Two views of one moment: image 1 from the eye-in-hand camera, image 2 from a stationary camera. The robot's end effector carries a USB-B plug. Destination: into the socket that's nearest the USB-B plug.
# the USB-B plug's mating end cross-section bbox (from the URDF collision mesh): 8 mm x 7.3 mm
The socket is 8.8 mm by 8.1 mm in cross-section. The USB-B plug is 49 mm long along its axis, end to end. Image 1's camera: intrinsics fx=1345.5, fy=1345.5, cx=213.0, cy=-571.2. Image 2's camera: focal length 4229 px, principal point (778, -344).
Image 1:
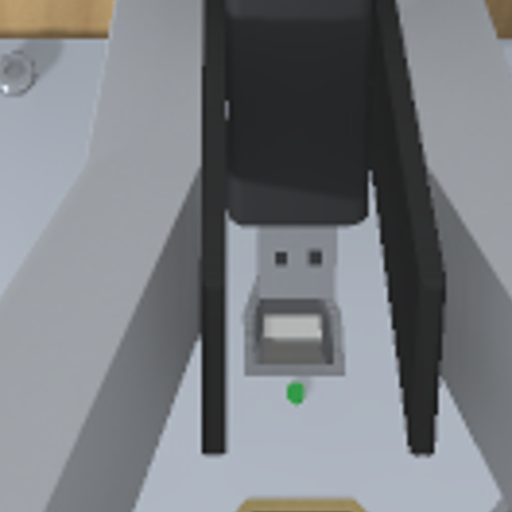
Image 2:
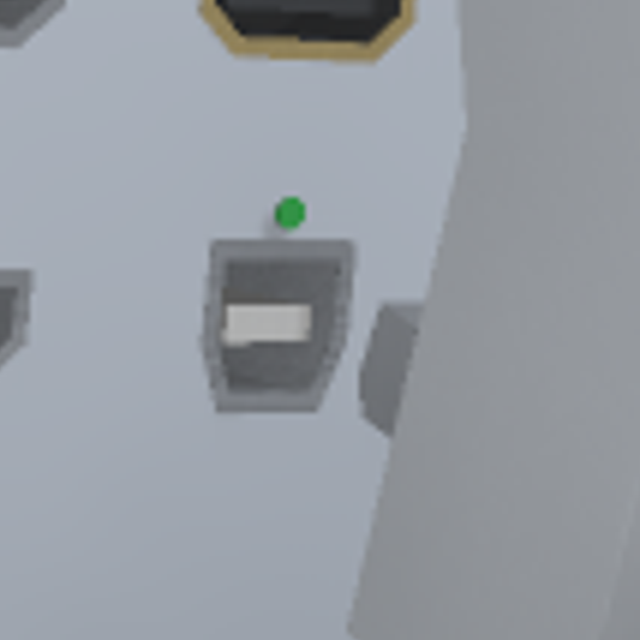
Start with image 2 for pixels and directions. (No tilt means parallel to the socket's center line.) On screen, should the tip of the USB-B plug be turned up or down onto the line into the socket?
down
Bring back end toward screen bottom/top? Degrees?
Toward screen top, 17°
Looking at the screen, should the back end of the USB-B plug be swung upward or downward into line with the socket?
upward
